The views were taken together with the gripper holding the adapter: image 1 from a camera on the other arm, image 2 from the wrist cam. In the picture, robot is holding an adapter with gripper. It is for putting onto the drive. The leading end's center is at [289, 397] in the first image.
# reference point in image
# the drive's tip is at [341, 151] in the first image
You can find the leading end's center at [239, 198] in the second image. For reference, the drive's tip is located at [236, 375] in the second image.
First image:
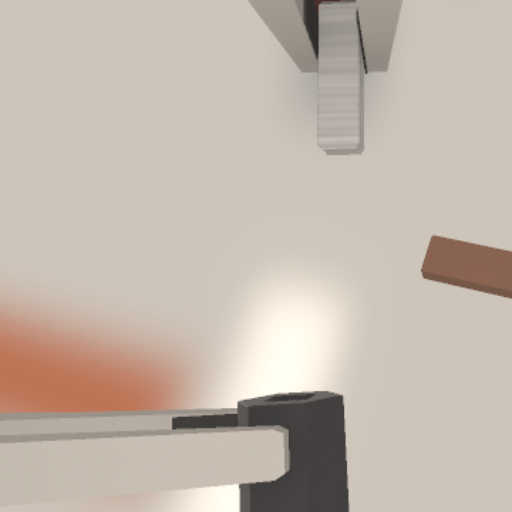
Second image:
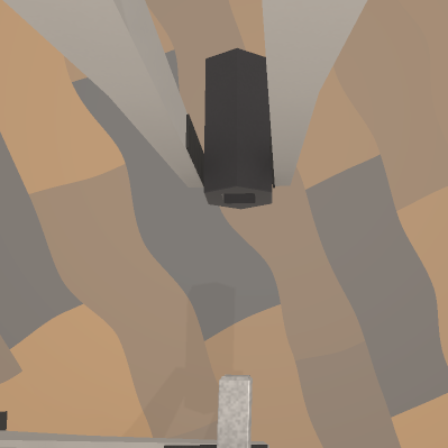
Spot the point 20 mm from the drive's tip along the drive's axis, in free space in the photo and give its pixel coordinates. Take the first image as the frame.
[340, 240]

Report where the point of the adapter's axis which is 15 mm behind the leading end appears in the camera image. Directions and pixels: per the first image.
[292, 472]

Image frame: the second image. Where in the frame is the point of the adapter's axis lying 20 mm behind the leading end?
[239, 137]

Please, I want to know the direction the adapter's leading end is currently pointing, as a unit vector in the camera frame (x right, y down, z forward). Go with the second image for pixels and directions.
[0.02, 0.97, -0.23]

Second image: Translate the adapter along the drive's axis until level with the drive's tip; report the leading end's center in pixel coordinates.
[233, 378]

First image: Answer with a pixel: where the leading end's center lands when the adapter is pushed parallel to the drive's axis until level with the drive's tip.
[293, 153]

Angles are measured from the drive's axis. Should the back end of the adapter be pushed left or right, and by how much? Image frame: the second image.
Right, 2°

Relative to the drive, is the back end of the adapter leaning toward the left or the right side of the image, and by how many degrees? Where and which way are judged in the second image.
Toward the left side, 2 degrees

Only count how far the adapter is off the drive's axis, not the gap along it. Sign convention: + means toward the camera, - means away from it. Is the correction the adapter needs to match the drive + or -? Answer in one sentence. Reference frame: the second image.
The correction is -.

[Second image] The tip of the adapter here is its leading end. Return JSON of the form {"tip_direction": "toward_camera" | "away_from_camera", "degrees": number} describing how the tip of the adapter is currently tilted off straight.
{"tip_direction": "toward_camera", "degrees": 4}

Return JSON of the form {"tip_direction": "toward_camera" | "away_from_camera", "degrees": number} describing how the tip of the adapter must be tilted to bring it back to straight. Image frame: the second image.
{"tip_direction": "away_from_camera", "degrees": 4}

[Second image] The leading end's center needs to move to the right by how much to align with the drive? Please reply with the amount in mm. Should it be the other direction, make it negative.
0.8
